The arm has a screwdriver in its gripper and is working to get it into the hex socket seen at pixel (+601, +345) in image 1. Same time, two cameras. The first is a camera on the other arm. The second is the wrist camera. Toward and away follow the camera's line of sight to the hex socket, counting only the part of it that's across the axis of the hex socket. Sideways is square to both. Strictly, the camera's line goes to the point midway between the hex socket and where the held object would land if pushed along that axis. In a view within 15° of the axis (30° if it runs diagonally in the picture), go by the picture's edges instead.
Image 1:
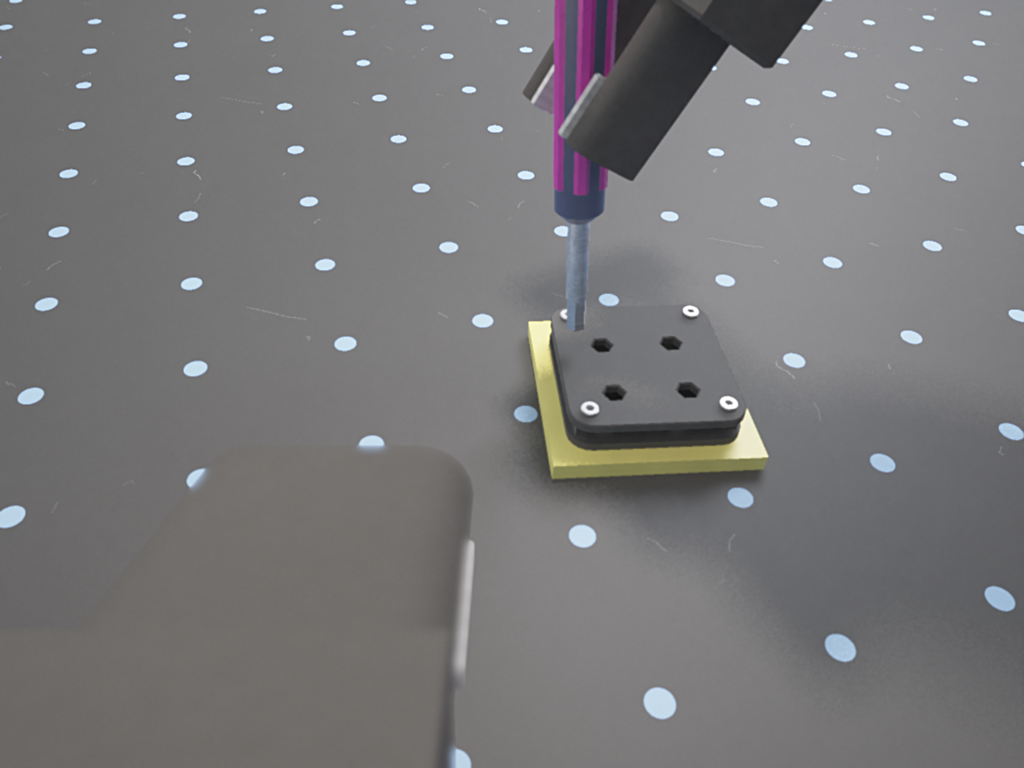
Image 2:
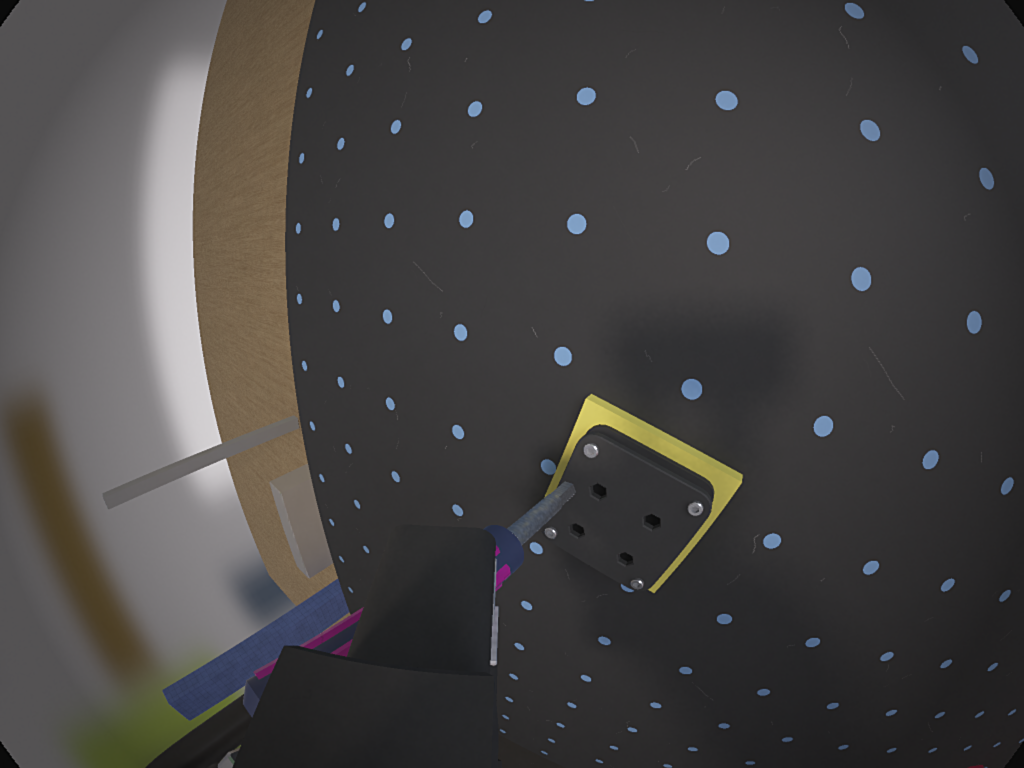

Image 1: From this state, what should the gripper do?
Tilt the screwdriver's tail end 4 deg right and 3 deg towards the camera, pivoting on its leading end. Twist it 16 deg clockwise, as seen from its tail end. Shift the screwdriver 8.2 mm right and 1.7 mm away from the camera. Then push it straight in.
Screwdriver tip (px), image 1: (575, 326)
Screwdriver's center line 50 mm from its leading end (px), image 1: (580, 160)
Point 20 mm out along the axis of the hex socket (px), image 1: (610, 289)
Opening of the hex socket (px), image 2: (597, 492)
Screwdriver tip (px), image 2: (568, 489)
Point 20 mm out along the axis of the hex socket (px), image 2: (573, 525)
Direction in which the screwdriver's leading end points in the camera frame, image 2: [0.55, -0.18, 0.81]
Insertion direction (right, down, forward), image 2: [0.53, -0.27, 0.81]
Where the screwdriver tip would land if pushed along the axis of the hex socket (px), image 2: (576, 479)
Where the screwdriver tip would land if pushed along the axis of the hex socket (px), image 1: (573, 345)

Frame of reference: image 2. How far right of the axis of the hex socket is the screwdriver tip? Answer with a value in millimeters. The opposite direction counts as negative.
-8.3
